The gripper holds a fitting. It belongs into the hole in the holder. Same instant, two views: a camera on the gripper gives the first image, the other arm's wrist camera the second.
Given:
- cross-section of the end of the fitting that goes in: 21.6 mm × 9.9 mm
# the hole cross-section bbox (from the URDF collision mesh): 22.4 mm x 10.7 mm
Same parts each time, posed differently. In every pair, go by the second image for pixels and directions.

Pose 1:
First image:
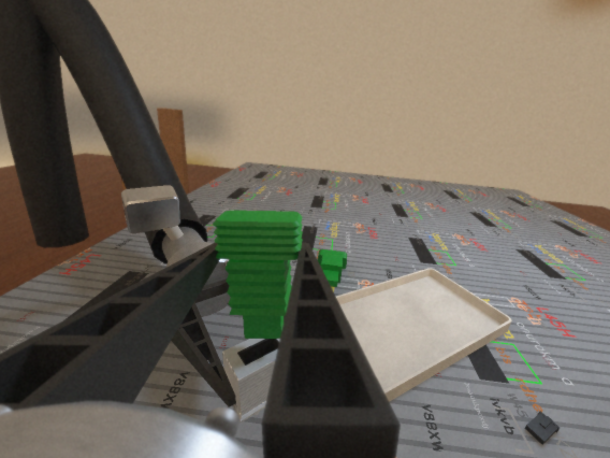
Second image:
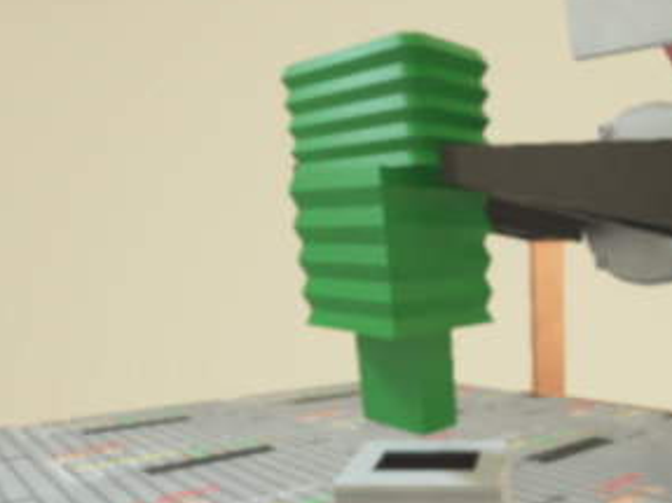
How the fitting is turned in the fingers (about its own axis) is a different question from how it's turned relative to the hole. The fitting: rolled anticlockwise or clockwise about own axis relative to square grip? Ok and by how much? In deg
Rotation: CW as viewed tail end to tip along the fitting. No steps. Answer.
0.0°

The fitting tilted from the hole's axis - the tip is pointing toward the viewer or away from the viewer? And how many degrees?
Toward, 2.6°
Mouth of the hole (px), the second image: [428, 460]

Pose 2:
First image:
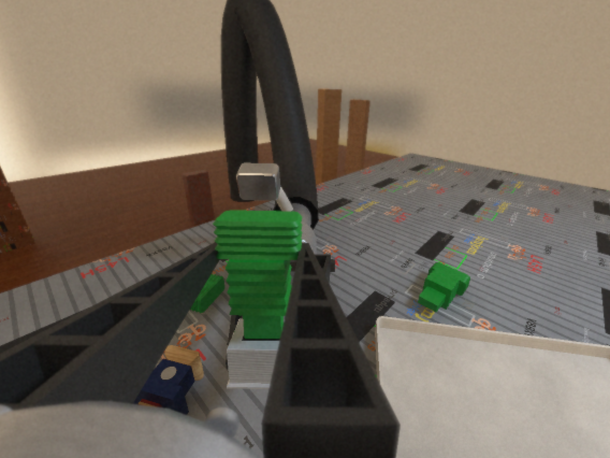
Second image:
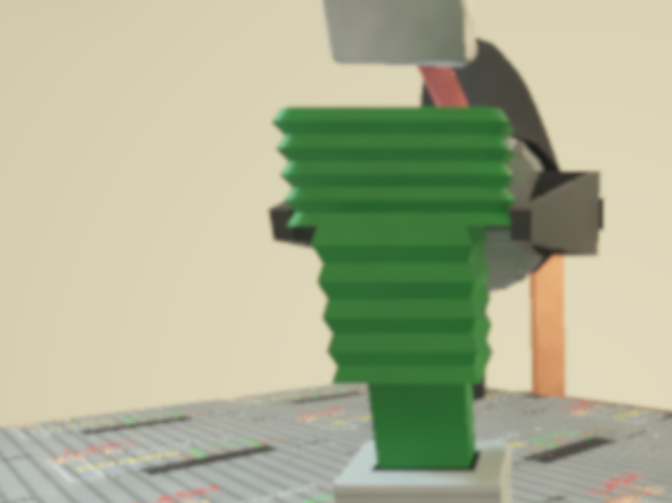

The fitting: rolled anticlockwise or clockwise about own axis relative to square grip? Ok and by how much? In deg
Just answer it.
0.0°

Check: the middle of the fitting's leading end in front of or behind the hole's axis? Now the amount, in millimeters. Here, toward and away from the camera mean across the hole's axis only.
0.0 mm

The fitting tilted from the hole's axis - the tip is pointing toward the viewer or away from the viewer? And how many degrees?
0.0°
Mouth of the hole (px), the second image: [428, 460]

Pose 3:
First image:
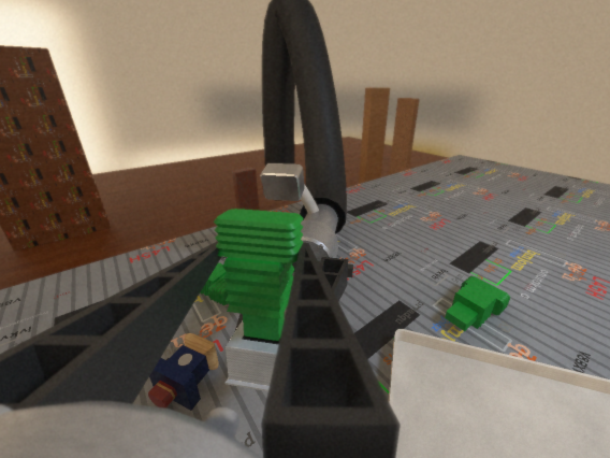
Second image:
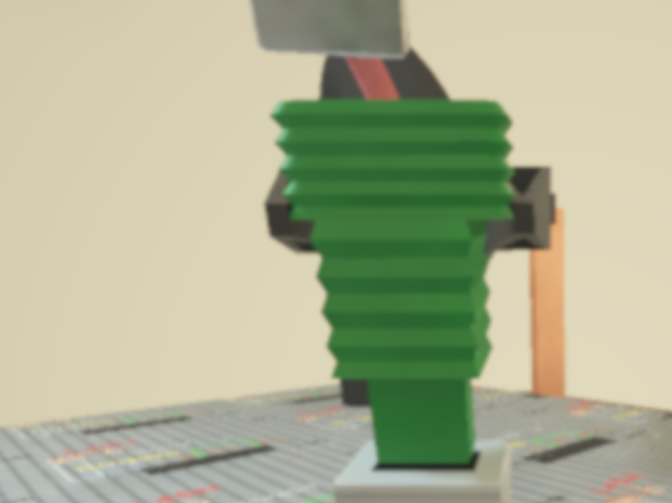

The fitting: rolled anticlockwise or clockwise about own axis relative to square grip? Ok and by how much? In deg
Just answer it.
Clockwise, 9.6°

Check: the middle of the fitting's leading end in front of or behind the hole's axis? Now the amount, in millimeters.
Behind, 0.1 mm

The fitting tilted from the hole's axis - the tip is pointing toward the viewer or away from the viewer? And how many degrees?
Away, 0.2°
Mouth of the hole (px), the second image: [428, 460]
